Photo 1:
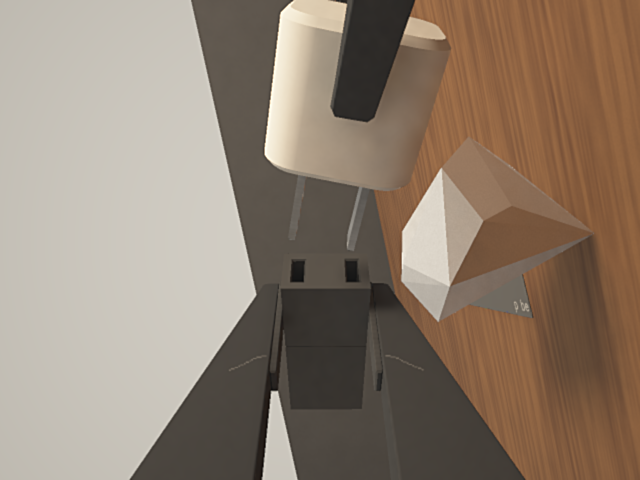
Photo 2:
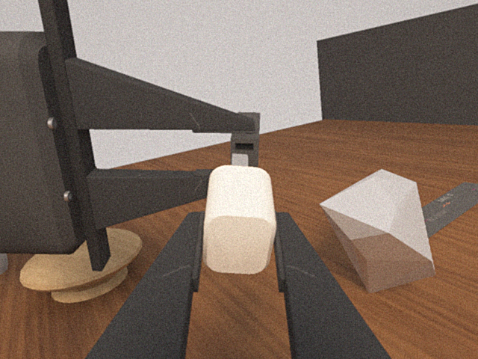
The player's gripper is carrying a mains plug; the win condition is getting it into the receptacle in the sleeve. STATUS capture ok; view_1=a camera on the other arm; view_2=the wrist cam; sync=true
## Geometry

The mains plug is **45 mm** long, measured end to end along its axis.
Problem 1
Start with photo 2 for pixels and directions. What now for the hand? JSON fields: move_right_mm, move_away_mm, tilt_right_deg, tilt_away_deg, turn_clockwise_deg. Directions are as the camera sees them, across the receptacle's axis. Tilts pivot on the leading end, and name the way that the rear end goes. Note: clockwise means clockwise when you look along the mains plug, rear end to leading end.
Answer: {"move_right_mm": 1.9, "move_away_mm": 0.5, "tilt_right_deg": -5, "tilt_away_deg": -10, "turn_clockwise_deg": -5}
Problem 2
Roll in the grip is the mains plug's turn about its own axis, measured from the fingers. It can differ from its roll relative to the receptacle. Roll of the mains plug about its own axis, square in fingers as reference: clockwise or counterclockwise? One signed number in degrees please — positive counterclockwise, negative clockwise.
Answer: -5
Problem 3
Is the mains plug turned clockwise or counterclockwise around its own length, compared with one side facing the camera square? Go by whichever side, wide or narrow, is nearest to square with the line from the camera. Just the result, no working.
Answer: Clockwise
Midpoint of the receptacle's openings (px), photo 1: (325, 270)
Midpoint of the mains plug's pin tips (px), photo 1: (321, 238)
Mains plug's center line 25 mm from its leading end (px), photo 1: (344, 129)
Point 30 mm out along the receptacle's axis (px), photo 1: (324, 155)
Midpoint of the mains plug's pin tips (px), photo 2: (238, 168)
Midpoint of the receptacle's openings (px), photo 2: (244, 160)
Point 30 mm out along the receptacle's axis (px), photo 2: (239, 190)
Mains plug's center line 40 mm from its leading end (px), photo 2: (238, 235)
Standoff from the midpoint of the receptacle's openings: 11 mm
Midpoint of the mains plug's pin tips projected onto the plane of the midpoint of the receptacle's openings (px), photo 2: (240, 158)
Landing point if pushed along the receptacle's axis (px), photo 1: (322, 275)
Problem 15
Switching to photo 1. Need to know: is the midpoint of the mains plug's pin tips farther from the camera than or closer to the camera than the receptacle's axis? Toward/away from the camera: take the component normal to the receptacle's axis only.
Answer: Closer
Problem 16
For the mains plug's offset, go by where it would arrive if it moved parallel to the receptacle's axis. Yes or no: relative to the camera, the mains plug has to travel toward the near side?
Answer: No
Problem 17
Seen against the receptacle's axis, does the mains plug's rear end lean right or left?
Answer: Right
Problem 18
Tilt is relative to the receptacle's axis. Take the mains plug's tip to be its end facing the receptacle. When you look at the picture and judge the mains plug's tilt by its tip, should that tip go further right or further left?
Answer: The tip should go further right.
